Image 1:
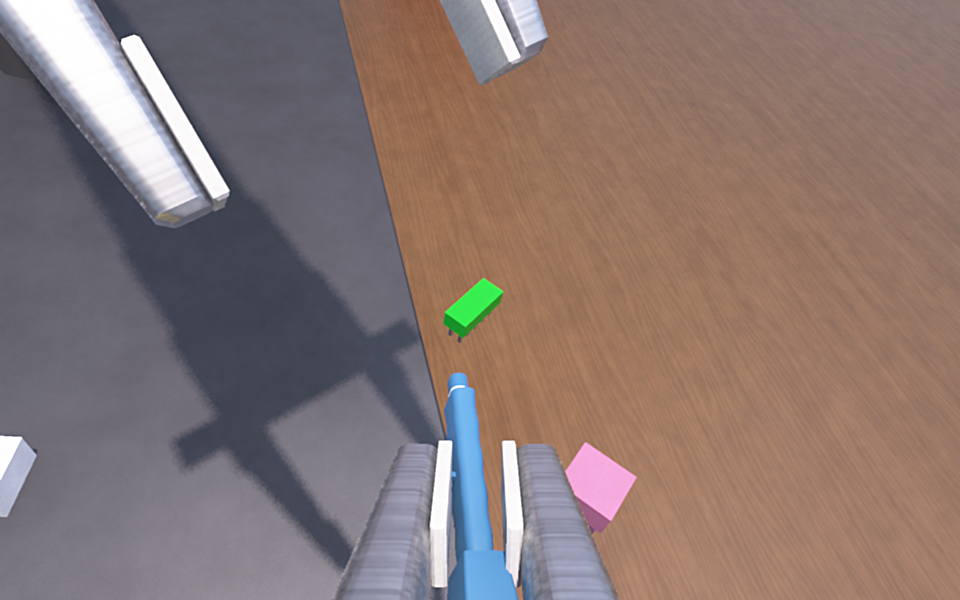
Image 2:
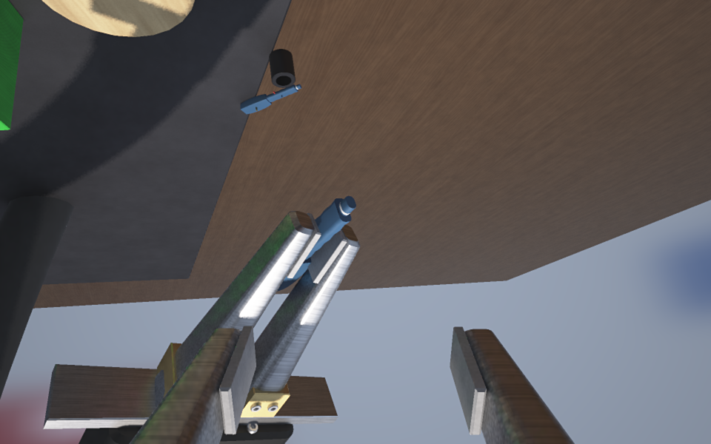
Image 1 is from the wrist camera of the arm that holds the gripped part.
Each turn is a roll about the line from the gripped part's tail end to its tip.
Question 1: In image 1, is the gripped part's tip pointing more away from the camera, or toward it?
away

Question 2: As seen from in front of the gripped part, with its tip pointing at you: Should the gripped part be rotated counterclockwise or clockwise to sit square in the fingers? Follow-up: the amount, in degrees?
15° clockwise

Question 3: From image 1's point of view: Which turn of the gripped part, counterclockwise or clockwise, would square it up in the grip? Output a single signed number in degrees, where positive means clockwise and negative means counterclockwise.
-15
